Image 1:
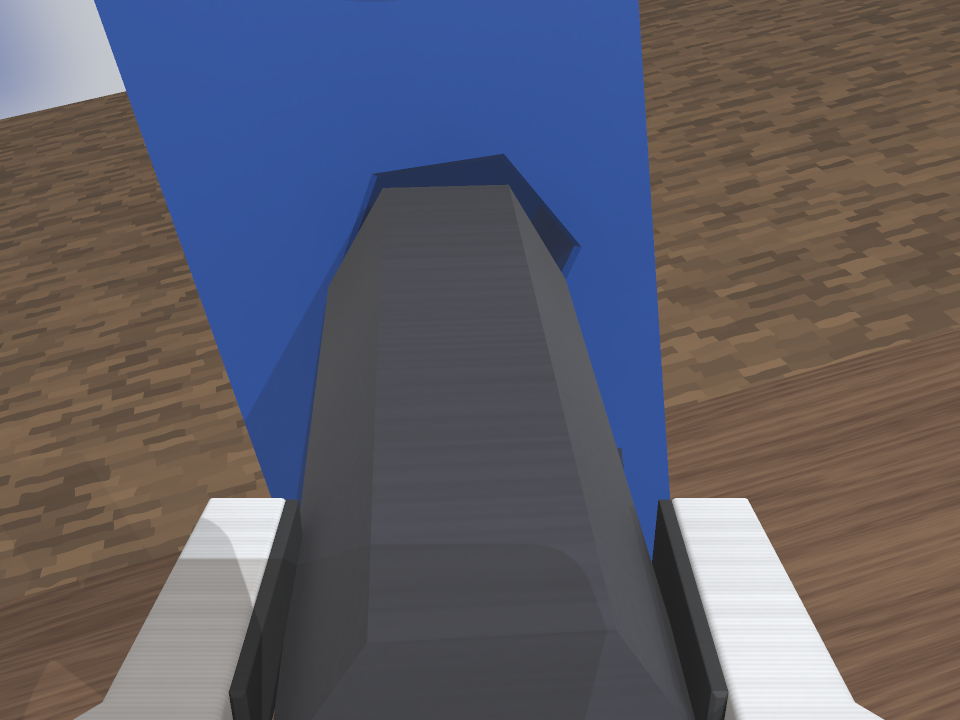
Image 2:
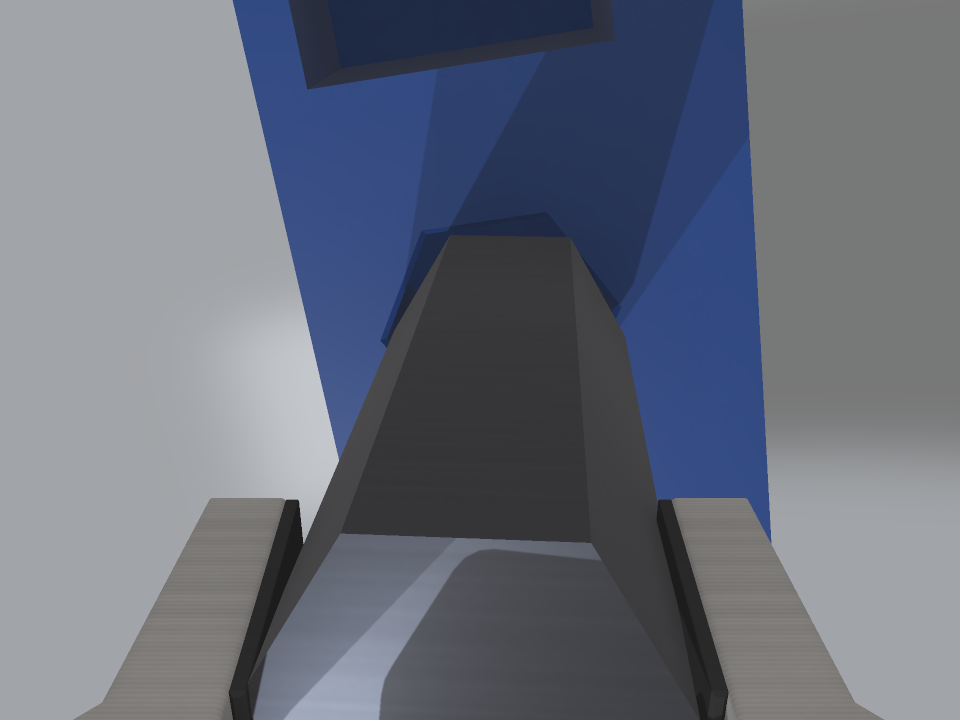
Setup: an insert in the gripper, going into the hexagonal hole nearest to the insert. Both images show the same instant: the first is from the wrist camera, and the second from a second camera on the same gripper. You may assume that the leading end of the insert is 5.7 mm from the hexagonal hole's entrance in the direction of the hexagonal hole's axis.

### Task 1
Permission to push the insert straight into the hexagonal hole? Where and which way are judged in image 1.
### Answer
No. Swing the insert's tail end 3 deg left, pivoting on its tip. Turn it 9 deg counterclockwise, as seen from its tail end. Move the insert 1.5 mm right. Then guide it straight in.
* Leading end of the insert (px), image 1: (447, 282)
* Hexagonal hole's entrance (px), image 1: (456, 265)
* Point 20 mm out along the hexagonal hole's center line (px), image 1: (456, 325)
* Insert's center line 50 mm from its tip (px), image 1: (464, 472)
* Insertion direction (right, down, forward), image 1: [-0.02, -0.55, 0.84]
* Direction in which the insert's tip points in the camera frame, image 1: [-0.07, -0.54, 0.84]
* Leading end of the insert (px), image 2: (508, 333)
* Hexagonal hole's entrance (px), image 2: (499, 323)
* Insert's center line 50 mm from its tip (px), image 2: (492, 474)
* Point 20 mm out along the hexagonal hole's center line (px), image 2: (500, 366)
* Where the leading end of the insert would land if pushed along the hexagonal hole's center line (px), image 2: (508, 322)
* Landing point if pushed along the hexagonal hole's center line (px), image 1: (448, 266)
